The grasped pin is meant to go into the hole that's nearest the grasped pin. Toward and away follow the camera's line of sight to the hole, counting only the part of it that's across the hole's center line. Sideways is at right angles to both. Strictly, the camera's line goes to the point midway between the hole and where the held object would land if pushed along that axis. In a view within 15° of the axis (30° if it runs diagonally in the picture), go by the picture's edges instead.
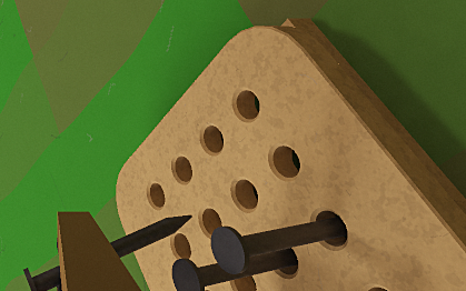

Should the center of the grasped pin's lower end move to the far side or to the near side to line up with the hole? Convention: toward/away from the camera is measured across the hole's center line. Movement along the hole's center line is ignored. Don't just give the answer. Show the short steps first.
Tip at (191, 215), hole at (244, 194)
Gap along the axis ≈ 12.7 mm
Pushed straight in, it lands at (239, 207)
Its miss has a component of 8.7 px to the far side
Scale that way ≈ 3.48 px/mm
Offset = 8.7 / 3.48 = 2.5 mm
Answer: Near side
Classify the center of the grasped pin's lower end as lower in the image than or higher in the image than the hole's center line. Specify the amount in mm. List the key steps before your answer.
Tip at (191, 215), hole at (244, 194)
Gap along the axis ≈ 12.7 mm
Pushed straight in, it lands at (239, 207)
Its miss has a component of 12.1 px toward the bottom of the picture
Scale that way ≈ 5.16 px/mm
Offset = 12.1 / 5.16 = 2.3 mm
Answer: Lower, 2.3 mm
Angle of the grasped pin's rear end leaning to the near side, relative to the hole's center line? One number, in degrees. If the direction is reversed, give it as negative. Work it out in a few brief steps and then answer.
If it were straight, the grasped pin would be seen about 51° from end-on
It's seen about 74° from end-on
Its rear end leans 74 - 51 = 23° to the far side, so its tip points to the near side
Answer: -23
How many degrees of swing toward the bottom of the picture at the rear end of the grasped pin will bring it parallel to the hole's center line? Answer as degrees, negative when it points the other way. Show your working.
Tip at (191, 215)
30 mm back along its center line: (56, 276)
If it were straight, that would be at (62, 238)
The difference has a component of 38.7 px toward the bottom of the picture
At about 5.75 px/mm, that's 38.7 / 5.75 = 6.7 mm
Its rear end leans asin(6.7 / 30) = 13° that way, so its tip points toward the top of the picture
Answer: -13
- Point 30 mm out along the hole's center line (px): (124, 214)
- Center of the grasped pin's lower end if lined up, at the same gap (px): (196, 202)
